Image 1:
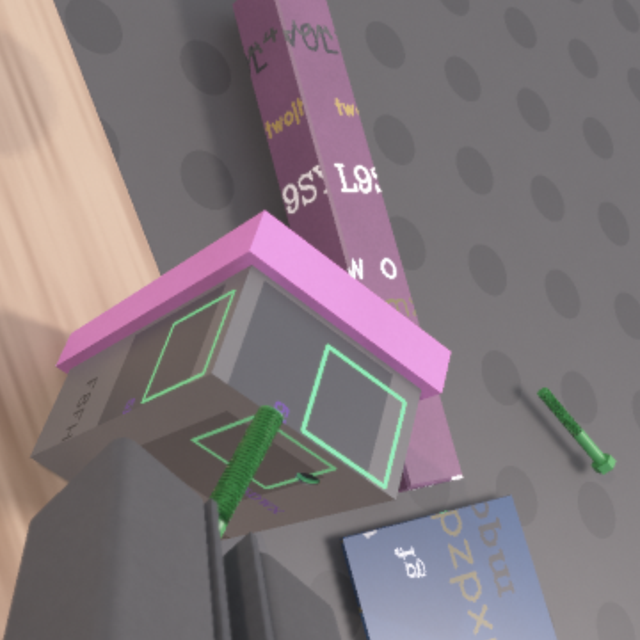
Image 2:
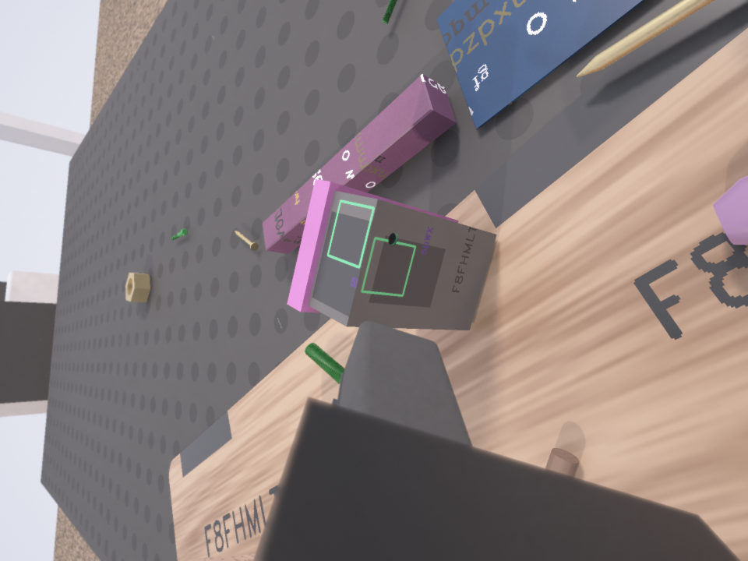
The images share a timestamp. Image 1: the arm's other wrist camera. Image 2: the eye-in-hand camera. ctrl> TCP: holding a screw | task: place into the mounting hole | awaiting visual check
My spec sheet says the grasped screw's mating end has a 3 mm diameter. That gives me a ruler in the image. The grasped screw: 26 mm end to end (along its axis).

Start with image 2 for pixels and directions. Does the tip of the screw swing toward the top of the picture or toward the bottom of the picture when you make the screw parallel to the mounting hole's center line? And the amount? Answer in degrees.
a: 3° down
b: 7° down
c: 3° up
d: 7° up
b
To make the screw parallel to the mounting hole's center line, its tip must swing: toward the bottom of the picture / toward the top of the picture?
Down
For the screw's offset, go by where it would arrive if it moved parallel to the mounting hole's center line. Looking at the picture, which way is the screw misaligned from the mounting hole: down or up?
Down
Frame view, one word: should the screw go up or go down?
up
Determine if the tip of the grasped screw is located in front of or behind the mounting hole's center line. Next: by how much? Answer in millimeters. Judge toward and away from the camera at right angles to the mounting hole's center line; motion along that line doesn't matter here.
21 mm in front
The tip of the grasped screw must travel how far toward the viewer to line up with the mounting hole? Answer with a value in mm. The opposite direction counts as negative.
-21
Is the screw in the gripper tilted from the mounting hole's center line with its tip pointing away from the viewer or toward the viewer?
Toward
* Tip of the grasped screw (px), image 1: (271, 413)
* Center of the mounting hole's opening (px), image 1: (307, 479)
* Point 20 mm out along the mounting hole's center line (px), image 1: (269, 612)
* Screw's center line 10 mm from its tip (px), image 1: (230, 489)
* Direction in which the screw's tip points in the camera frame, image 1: [0.49, -0.71, 0.50]
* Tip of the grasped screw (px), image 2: (310, 348)
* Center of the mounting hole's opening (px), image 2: (393, 239)
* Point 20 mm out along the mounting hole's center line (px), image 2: (452, 255)
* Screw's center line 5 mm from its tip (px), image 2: (324, 360)
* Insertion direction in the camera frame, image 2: [-0.64, -0.26, 0.72]
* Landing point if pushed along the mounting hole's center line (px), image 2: (281, 329)
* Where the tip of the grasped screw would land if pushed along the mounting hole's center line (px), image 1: (300, 324)
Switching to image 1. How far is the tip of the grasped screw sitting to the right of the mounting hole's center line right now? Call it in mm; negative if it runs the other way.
-6
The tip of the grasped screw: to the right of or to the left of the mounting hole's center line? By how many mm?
6 mm left
